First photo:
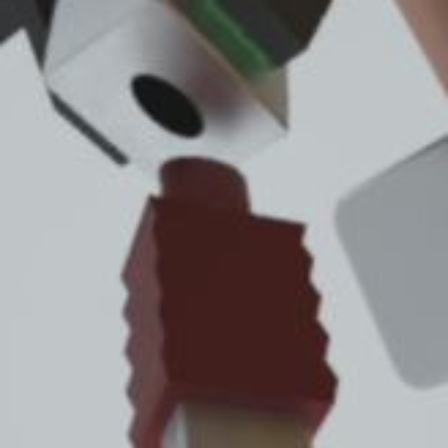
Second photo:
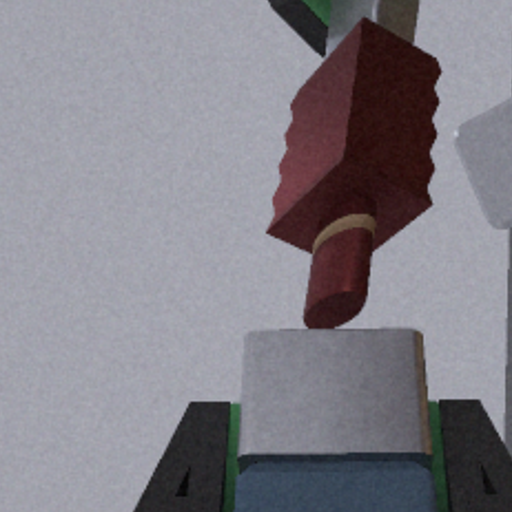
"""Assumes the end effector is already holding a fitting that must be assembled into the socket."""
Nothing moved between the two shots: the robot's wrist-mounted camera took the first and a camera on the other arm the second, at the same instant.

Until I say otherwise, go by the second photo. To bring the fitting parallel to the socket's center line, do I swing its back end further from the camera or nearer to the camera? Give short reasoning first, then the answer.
Tip at (333, 311)
30 mm back along its center line: (362, 91)
If it were straight, that would be at (330, 98)
The difference has a component of 7.6 px nearer to the camera
At about 6.48 px/mm, that's 7.6 / 6.48 = 1.2 mm
Its back end leans asin(1.2 / 30) = 2° that way, so its tip points further from the camera
Answer: Further
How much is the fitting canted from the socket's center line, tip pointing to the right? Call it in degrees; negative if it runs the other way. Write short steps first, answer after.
Tip at (333, 311)
30 mm back along its center line: (362, 91)
If it were straight, that would be at (330, 98)
The difference has a component of 31.9 px to the right
At about 8.68 px/mm, that's 31.9 / 8.68 = 3.7 mm
Its back end leans asin(3.7 / 30) = 7° that way, so its tip points to the left
Answer: -7
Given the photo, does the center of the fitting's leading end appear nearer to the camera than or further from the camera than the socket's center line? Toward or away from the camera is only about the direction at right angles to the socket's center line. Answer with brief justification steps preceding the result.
The second photo: tip at (333, 311), socket at (334, 385)
The first photo: tip at (202, 173), socket at (167, 107)
Let g be the gap along the axis, d the offset away from the second photo's camera, and s the offset to the right in the second photo
s ≈ 0.1 mm
In the second photo it looks 7.0 mm out along the axis: 0.87 g - 0.5 d = 7.0
In the first photo it looks 4.1 mm across the axis (right is positive): -0.71 d + 0.7 s = 4.1
Solving: g = 4.8 mm, d = -5.7 mm
Answer: Nearer
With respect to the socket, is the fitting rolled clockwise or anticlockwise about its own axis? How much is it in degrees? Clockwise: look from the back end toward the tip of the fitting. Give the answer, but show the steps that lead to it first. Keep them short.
Across its tip, its midline runs from (315, 303) to (351, 319)
Matched to the socket, that would run from (312, 309) to (355, 313)
So it's rolled about 33° anticlockwise
Answer: 33° anticlockwise
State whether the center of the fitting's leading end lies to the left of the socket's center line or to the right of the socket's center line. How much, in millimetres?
0.1 mm right
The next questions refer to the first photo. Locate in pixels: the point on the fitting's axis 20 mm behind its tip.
(220, 317)
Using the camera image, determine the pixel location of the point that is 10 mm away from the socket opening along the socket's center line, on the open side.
(161, 175)
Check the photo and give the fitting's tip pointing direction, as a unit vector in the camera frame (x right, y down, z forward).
[-0.11, -0.76, 0.64]
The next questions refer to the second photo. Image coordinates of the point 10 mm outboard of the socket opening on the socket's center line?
(333, 301)
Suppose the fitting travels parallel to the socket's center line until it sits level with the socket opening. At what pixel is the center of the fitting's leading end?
(334, 354)
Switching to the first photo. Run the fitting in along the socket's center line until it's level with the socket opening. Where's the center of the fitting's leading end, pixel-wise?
(204, 141)
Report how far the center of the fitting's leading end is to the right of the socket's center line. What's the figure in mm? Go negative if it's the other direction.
4.0
